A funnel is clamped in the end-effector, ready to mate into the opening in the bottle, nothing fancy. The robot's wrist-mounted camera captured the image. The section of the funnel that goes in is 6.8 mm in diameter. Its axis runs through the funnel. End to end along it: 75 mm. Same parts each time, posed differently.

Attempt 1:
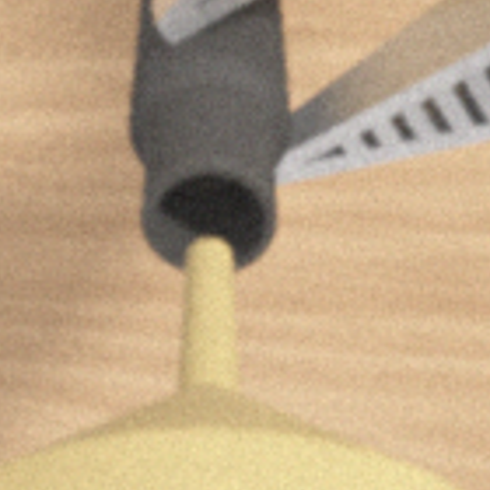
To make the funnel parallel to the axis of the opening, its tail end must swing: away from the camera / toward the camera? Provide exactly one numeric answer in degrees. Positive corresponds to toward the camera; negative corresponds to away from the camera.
0

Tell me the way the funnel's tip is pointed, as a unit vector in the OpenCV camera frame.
[-0.02, -0.63, 0.77]

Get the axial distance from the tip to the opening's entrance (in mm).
7.6

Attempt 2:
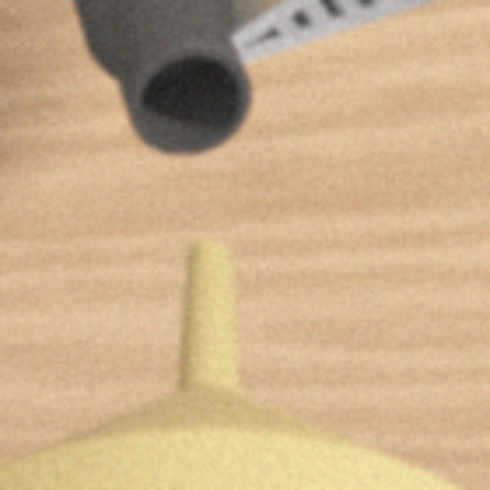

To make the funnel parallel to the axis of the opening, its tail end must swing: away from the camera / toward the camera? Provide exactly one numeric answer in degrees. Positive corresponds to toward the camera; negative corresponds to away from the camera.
-6

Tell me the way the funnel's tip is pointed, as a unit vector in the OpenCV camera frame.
[-0.02, -0.63, 0.77]

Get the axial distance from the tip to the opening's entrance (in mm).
28.4

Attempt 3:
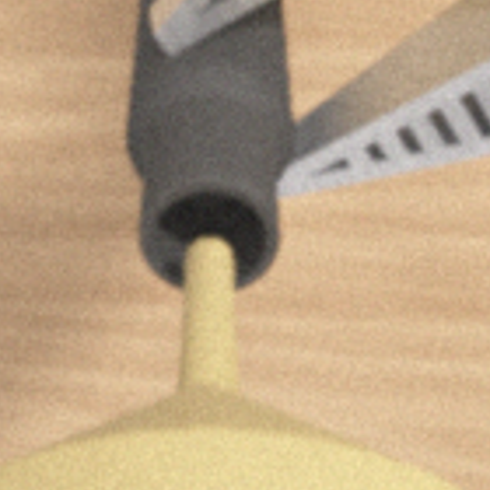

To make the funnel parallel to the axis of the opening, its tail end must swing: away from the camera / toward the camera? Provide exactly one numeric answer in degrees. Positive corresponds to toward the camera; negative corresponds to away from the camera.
0

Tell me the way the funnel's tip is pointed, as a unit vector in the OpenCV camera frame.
[-0.02, -0.63, 0.77]

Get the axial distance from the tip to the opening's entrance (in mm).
1.3

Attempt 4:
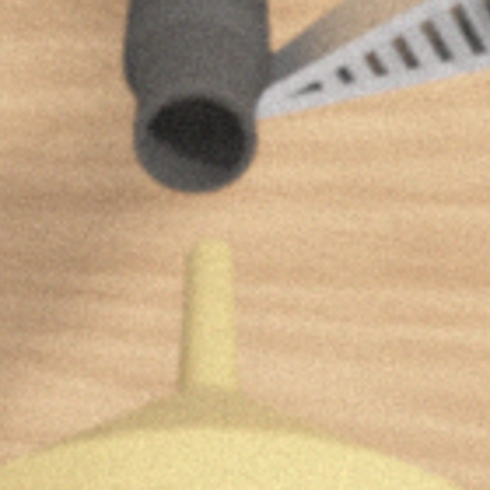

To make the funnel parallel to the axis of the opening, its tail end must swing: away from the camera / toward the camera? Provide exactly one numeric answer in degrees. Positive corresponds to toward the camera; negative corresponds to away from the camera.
0

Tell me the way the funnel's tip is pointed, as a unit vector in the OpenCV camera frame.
[-0.02, -0.63, 0.77]

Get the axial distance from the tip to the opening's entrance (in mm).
28.0

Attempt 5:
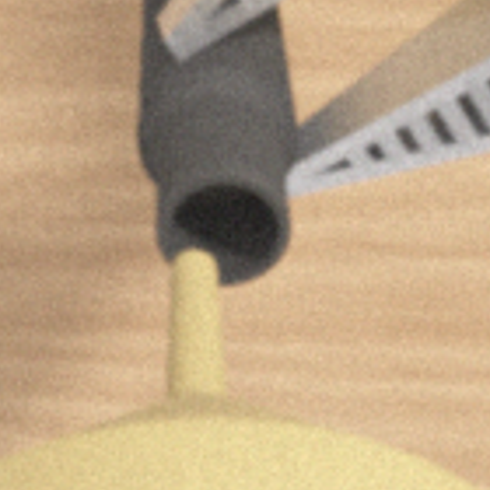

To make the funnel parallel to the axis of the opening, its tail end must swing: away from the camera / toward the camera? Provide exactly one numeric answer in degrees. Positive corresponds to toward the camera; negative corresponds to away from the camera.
0

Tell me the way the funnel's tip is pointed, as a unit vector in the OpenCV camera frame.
[-0.05, -0.61, 0.79]

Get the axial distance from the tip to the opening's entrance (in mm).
7.9

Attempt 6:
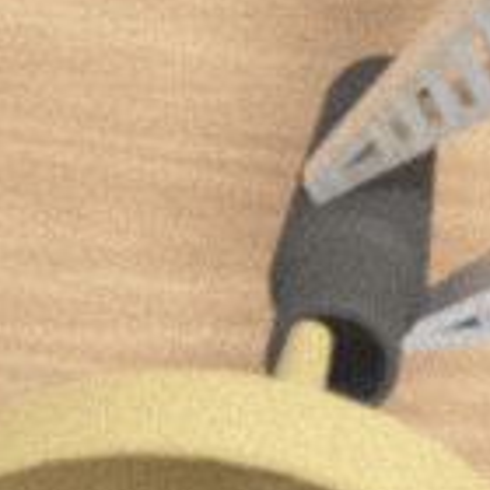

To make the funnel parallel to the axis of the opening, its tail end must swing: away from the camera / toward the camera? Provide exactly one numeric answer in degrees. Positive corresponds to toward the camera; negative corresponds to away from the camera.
0

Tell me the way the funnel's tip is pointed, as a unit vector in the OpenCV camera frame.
[0.15, -0.47, 0.87]

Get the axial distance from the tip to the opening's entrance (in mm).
1.5

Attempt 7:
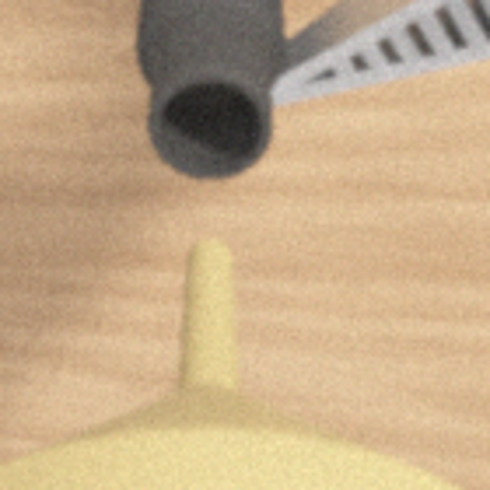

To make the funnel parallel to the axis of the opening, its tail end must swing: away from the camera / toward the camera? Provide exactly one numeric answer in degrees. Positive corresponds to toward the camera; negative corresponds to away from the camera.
0

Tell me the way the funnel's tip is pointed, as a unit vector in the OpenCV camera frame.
[-0.02, -0.63, 0.77]

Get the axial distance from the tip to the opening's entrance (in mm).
28.7
